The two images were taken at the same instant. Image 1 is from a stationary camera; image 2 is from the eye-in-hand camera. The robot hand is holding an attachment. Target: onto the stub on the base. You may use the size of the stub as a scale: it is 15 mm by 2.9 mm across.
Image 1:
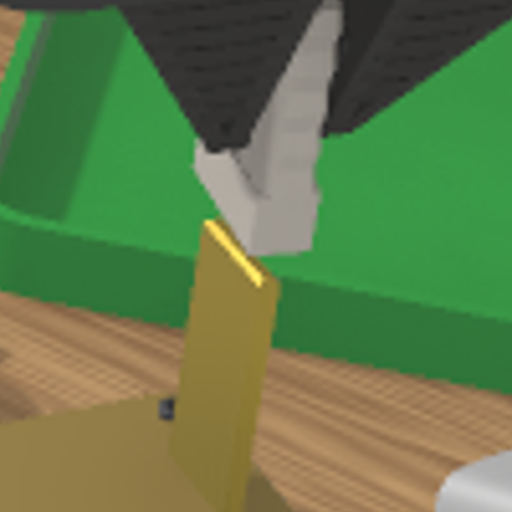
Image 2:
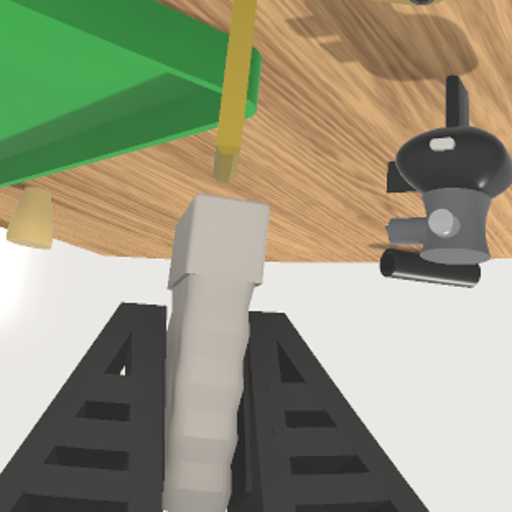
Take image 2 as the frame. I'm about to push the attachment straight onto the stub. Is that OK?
No. Turn the attachment 8 degrees counterclockwise, as seen from its tail end. Then slide it straight on.
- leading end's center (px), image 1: (250, 209)
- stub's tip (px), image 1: (242, 247)
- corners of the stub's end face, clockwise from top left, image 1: (211, 219), (221, 217), (273, 276), (262, 277)
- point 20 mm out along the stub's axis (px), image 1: (263, 114)
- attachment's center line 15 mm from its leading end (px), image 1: (267, 108)
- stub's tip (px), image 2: (225, 169)
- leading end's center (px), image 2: (219, 214)
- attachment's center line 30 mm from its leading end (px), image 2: (188, 459)
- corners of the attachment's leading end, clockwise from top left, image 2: (196, 191), (271, 203), (237, 233), (175, 223)
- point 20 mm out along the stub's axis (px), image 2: (206, 328)
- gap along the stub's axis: 6 mm
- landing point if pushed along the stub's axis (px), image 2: (224, 168)
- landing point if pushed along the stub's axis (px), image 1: (244, 249)
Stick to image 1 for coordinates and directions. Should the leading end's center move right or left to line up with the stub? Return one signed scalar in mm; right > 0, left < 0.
0
